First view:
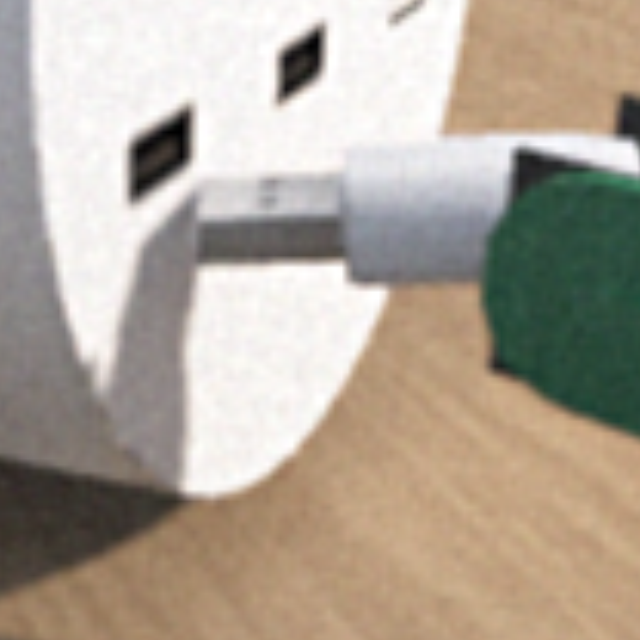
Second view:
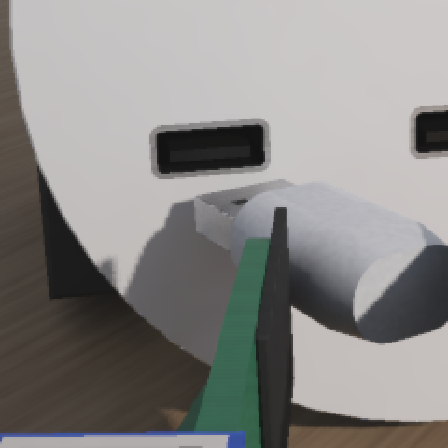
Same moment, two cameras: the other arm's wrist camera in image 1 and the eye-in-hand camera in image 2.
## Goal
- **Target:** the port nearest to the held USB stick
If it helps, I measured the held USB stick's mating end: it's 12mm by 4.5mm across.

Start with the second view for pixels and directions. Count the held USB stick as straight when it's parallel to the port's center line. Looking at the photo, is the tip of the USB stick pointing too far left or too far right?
It's pointing too far left.
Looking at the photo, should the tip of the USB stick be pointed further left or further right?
It should be pointed further right.
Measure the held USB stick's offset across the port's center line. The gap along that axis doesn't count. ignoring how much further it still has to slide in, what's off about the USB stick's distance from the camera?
it's too far
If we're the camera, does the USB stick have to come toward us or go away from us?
toward us
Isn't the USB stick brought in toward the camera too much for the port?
No
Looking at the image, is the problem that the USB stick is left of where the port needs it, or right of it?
It's right of it.
